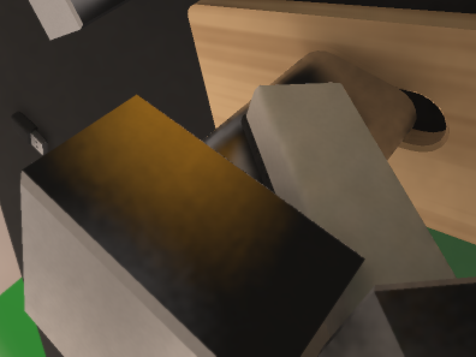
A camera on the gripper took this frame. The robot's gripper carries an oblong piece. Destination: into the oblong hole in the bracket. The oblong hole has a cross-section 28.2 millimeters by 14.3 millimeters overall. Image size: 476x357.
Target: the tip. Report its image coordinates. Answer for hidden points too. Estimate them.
(355, 90)

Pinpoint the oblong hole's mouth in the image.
(376, 113)

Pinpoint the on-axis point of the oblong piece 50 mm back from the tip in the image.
(228, 220)

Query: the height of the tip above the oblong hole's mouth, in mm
3.1 mm

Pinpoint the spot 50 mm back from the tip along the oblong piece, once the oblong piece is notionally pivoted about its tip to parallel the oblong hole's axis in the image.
(214, 230)

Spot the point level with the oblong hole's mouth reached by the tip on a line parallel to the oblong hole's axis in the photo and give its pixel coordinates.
(362, 83)

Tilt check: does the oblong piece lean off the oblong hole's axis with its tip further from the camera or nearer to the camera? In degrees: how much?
further, 7 degrees

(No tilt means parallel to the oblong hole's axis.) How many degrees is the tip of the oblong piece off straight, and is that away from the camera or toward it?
7°, away from the camera

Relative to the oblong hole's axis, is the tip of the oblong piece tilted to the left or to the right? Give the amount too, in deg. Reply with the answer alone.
left, 1 degree

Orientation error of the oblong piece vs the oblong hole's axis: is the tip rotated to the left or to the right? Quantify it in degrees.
left, 1 degree

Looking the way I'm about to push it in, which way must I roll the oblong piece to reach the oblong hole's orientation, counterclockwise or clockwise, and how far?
Counterclockwise, 25°.

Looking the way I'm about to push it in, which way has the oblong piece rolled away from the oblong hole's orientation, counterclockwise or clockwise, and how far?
Clockwise, 25°.

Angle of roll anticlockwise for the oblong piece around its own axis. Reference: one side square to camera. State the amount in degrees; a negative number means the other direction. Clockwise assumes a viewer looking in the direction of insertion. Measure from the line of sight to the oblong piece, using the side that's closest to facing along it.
+13

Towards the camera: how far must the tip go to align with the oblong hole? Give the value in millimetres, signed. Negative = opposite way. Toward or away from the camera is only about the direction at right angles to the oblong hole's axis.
-4.4

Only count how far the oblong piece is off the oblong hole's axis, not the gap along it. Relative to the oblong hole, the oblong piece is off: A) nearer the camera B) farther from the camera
A
